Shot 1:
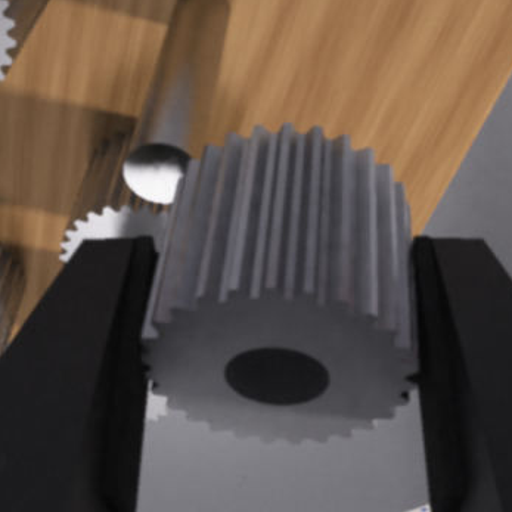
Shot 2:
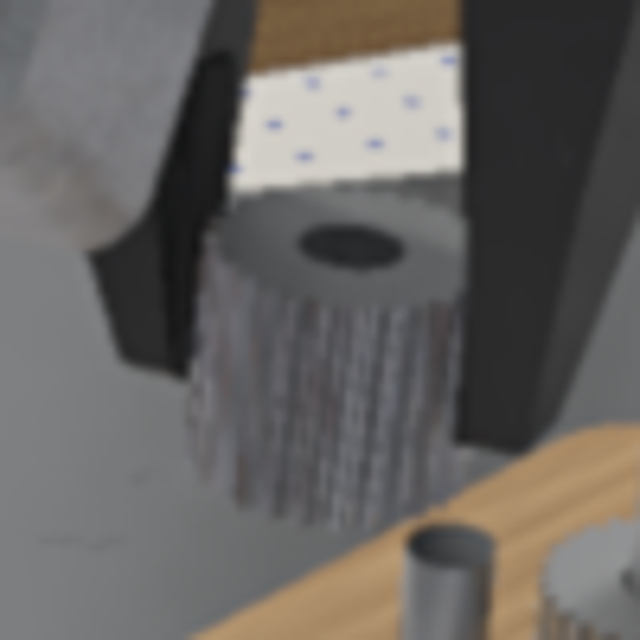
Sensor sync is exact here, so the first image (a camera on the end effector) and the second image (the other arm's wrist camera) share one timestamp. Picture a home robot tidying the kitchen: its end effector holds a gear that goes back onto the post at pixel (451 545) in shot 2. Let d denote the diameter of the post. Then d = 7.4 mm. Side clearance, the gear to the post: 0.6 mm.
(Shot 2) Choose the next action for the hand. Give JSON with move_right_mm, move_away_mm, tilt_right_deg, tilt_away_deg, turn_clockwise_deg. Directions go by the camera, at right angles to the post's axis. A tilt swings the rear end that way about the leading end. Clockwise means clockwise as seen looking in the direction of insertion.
{"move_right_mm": 10.4, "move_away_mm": -7.5, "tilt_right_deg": -3, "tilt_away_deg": -2, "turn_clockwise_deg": 0}
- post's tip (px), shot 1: (161, 173)
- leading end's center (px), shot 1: (290, 216)
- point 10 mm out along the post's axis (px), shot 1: (144, 246)
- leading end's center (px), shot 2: (325, 461)
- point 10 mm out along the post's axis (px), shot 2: (461, 431)
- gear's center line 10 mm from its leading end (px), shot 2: (339, 345)
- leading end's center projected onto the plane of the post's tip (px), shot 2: (323, 489)
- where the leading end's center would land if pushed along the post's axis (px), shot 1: (291, 199)
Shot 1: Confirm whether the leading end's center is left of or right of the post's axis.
right
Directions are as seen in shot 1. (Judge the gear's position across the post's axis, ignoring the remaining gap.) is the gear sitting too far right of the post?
yes
